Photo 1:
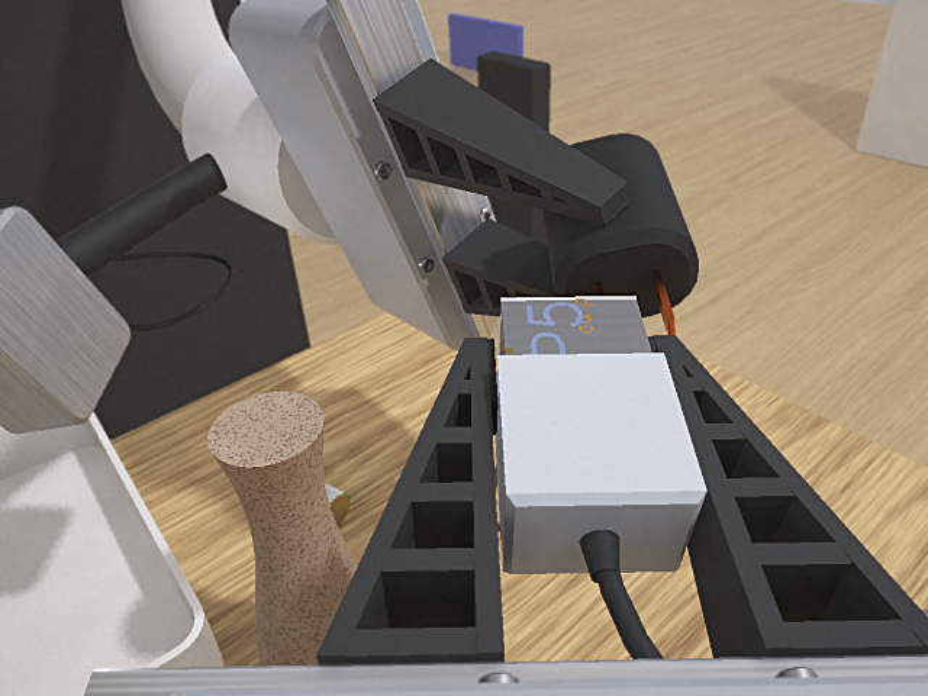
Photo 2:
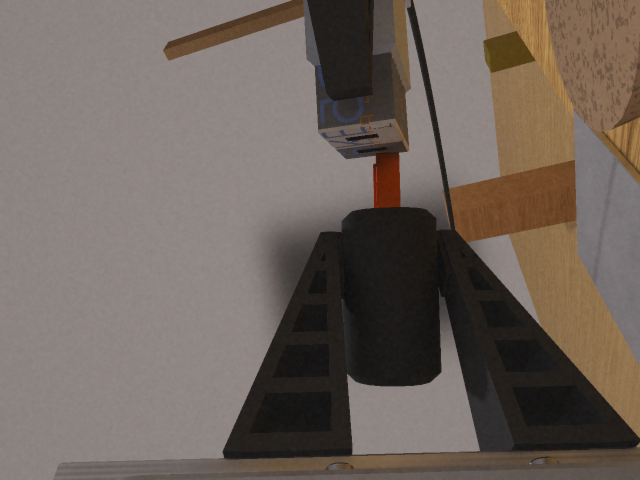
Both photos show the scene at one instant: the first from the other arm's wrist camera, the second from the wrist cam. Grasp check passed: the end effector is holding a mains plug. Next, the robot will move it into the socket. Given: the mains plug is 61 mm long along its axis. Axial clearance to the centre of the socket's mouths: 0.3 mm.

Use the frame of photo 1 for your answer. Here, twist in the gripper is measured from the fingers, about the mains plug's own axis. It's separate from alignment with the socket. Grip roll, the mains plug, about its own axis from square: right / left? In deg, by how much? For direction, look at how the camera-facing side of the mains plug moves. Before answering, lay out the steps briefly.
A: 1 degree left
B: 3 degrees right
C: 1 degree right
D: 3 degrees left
Across its tip, its midline runs from x=606, y=342 to x=675, y=329
Square in the fingers, that would run from x=606, y=343 to x=675, y=327
So it's rolled about 3° right
Final answer: B
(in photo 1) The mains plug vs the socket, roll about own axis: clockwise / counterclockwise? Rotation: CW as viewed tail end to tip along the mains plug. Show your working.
Across its tip, its midline runs from x=606, y=342 to x=675, y=329
Matched to the socket, that would run from x=606, y=336 to x=675, y=335
So it's rolled about 14° clockwise
Final answer: Clockwise
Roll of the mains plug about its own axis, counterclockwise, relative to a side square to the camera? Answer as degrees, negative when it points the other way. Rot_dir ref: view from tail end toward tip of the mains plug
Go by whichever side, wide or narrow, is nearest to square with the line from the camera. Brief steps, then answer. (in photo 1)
Across its tip, its midline runs from x=606, y=342 to x=675, y=329
Square to the camera, that would run from x=606, y=344 to x=675, y=327
So it's rolled about 5° counterclockwise
Final answer: +5
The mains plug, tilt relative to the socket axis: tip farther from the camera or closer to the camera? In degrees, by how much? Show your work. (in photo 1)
Tip at x=640, y=335
30 mm back along its center line: x=617, y=247
If it were straight, that would be at x=616, y=251
The difference has a component of 3.8 px closer to the camera
At about 3.42 px/mm, that's 3.8 / 3.42 = 1.1 mm
Its tail end leans asin(1.1 / 30) = 2° that way, so its tip points farther from the camera
Final answer: 2 degrees farther
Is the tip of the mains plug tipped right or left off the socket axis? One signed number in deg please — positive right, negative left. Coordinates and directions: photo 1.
-1
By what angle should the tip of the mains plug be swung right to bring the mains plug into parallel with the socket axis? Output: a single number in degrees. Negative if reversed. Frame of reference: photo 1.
+1
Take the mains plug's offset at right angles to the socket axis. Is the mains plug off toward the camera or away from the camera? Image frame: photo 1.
away from the camera
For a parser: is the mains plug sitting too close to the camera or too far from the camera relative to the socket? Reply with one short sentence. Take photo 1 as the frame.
It is too far from the camera.
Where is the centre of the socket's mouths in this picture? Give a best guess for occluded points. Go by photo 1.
x=564, y=330
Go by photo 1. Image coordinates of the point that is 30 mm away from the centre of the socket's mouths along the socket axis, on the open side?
x=550, y=246
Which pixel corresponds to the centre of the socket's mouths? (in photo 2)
x=367, y=144
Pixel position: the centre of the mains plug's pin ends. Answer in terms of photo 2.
x=385, y=158
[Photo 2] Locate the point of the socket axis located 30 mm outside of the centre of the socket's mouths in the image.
x=374, y=260
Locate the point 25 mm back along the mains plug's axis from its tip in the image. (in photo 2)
x=387, y=245
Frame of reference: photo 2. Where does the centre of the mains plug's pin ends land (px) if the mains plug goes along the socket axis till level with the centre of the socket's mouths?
x=385, y=157
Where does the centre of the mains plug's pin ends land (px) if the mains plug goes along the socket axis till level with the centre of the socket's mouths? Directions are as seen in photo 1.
x=641, y=336
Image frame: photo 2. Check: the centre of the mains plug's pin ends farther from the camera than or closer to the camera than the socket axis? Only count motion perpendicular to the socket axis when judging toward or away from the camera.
Farther
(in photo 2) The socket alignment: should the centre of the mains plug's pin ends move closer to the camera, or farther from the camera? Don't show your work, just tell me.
Closer
